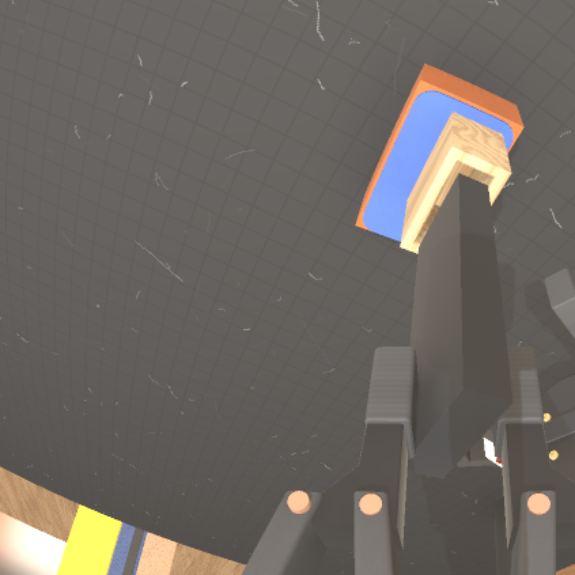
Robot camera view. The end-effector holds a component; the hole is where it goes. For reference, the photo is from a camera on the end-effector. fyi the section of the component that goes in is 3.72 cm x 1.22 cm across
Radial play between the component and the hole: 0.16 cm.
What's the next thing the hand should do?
It's lined up and straight, so push it straight in.
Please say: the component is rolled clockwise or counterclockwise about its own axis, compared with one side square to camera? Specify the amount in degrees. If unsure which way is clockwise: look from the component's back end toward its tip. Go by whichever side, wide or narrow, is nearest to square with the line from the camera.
25 degrees clockwise
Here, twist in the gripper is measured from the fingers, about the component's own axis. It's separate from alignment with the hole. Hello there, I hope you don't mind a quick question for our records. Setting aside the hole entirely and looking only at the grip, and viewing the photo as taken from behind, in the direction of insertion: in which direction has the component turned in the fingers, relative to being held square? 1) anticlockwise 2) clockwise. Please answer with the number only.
2
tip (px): (451, 217)
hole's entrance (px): (453, 211)
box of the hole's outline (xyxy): [414, 162, 494, 256]
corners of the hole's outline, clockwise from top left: (457, 162), (494, 178), (448, 256), (414, 243)
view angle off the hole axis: 30 degrees
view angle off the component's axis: 31 degrees
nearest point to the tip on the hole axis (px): (453, 215)
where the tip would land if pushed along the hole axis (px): (451, 213)
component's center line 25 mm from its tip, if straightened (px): (451, 253)
